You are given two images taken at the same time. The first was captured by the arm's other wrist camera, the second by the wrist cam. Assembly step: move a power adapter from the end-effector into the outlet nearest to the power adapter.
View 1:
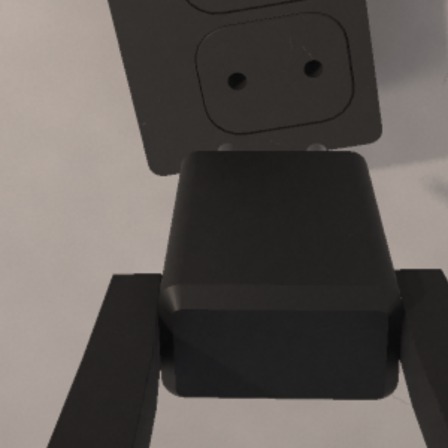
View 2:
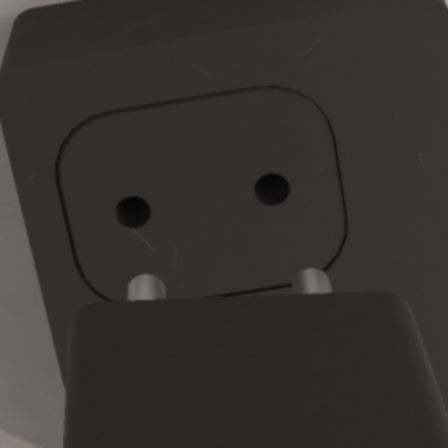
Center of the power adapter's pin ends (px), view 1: (272, 151)
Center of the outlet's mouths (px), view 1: (275, 75)
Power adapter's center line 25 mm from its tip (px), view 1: (274, 216)
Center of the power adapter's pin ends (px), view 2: (228, 285)
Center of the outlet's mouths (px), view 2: (202, 200)
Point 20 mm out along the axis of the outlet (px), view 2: (205, 272)
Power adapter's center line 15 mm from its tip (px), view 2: (238, 359)
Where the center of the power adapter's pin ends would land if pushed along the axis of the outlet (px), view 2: (220, 175)
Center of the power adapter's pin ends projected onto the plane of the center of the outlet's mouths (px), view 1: (265, 88)
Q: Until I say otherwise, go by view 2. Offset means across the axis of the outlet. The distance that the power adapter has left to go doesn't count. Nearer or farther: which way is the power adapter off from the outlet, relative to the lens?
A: Nearer
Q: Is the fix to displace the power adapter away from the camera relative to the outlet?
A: Yes
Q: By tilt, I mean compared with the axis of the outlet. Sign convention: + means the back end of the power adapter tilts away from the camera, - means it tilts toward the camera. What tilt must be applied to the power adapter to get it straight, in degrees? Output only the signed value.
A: -3
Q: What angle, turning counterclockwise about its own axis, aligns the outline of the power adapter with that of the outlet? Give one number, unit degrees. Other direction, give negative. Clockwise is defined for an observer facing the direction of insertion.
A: +9
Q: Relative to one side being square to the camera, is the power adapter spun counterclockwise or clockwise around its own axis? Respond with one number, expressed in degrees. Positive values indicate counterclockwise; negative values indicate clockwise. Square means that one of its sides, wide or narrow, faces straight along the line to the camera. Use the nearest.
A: -6
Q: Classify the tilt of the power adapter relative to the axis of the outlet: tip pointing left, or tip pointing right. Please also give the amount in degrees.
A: 2° left
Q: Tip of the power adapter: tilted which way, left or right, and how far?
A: 2° to the left
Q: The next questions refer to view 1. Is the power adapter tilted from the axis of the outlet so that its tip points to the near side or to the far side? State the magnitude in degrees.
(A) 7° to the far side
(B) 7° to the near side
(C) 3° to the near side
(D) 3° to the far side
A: D
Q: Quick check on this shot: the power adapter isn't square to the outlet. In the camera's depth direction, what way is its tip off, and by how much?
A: Away from the camera, 3°
